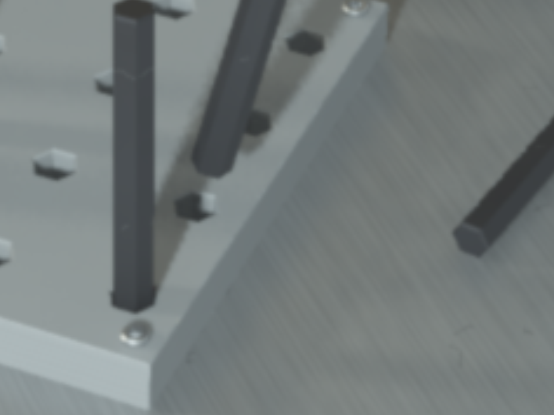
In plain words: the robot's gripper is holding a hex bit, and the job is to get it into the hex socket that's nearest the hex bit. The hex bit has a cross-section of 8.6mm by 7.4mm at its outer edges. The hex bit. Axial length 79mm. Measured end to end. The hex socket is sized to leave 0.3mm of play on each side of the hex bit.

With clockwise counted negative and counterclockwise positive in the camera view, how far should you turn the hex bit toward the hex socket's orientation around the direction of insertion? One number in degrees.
-13.6°

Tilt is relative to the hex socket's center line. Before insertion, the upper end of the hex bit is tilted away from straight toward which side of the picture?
Right

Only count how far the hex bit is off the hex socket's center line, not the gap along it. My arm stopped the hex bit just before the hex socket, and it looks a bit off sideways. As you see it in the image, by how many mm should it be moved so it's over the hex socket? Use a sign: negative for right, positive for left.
+3 mm

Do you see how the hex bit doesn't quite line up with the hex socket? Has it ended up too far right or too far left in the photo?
It's ended up too far right.

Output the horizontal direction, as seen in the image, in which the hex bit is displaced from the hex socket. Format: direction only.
right
